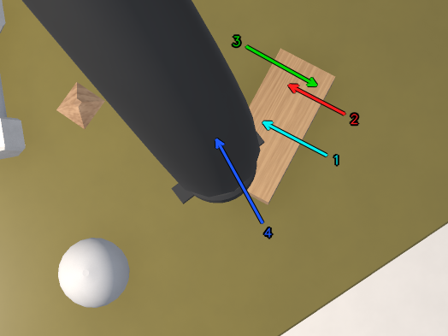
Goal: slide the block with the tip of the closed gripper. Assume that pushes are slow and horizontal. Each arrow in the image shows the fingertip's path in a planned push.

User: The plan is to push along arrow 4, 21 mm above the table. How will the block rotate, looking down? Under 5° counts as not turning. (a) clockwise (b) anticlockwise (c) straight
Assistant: a
